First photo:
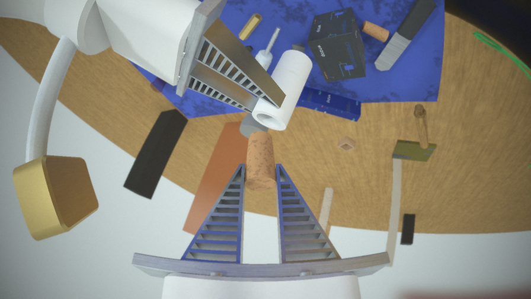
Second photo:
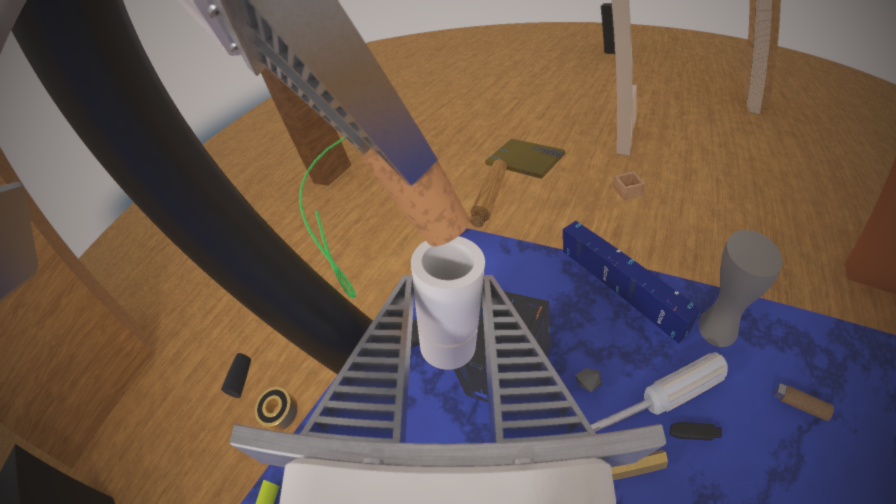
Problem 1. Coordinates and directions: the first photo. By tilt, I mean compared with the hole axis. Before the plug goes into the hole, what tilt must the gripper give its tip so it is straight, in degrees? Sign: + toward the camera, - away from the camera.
+26°

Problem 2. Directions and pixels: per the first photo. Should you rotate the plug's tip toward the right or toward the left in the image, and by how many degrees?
Toward the right, 19°

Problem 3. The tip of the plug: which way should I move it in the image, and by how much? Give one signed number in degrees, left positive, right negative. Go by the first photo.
-19°
